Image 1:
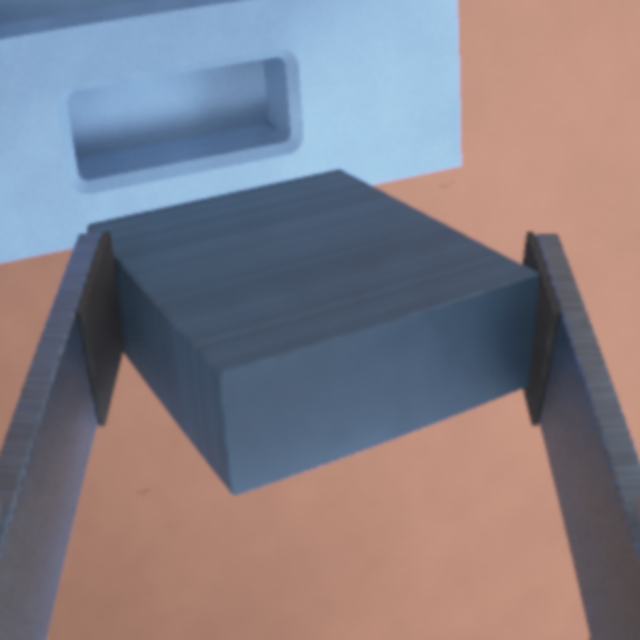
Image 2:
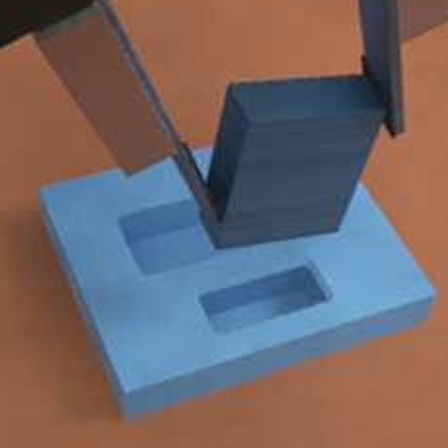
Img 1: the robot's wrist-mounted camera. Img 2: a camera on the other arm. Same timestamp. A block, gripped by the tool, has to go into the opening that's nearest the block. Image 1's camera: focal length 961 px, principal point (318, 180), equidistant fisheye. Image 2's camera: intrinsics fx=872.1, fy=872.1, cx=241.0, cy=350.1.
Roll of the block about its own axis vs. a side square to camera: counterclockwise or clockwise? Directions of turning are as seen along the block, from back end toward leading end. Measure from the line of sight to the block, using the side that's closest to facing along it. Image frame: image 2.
Counterclockwise
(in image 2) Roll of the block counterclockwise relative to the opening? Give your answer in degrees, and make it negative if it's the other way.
-2
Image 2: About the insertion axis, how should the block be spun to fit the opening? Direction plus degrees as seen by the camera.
CCW 2°
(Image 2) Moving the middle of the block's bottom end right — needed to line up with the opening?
Yes
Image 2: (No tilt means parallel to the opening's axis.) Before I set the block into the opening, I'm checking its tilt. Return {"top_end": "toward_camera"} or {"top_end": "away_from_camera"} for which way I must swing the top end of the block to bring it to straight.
{"top_end": "toward_camera"}
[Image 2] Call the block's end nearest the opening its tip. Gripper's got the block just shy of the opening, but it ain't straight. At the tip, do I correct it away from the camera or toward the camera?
Away
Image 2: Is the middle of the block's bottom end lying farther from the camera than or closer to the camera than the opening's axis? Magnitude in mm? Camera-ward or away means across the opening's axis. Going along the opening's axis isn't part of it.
Closer, 8.2 mm
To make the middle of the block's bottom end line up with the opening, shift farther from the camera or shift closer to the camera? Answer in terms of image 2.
Farther
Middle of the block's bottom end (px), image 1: (224, 243)
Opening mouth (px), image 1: (185, 120)
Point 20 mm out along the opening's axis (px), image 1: (213, 150)
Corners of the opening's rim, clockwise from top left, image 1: (66, 95), (288, 57), (295, 143), (80, 185)
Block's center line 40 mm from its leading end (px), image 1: (366, 358)
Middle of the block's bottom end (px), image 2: (269, 223)
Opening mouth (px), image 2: (263, 294)
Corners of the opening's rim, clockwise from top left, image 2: (196, 292), (307, 260), (329, 296), (216, 331)
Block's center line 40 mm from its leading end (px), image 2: (303, 115)
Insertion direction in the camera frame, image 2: [-0.09, 0.56, 0.82]
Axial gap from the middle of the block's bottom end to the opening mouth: 44.6 mm
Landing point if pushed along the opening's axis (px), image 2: (254, 312)
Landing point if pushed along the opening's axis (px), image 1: (157, 155)
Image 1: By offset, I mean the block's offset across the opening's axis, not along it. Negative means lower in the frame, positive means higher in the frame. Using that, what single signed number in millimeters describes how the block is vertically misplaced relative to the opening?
-6.3 mm
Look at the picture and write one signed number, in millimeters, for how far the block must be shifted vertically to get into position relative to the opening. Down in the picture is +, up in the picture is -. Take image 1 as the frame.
-6.3 mm
